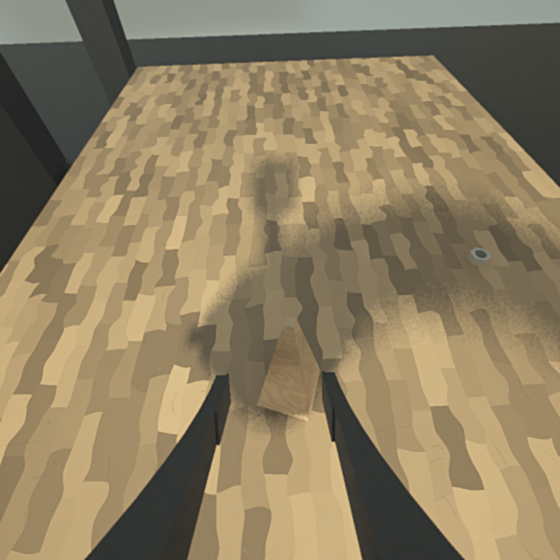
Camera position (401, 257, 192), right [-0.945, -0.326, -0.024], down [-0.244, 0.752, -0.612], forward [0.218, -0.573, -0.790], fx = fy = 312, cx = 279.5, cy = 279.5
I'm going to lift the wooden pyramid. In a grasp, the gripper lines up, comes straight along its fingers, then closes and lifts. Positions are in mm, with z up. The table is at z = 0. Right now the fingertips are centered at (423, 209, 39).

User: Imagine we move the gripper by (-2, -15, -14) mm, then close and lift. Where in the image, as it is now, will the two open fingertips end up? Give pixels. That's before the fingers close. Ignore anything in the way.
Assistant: (248, 372) and (330, 369)

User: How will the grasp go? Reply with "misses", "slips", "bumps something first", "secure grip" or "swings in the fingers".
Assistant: secure grip

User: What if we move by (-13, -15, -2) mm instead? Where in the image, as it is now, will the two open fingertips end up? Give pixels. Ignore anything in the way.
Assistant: (265, 368) and (353, 366)

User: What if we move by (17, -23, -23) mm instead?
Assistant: (226, 356) and (301, 354)

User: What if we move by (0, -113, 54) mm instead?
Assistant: (300, 163) and (380, 161)

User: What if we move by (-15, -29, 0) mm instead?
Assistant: (278, 345) and (363, 343)
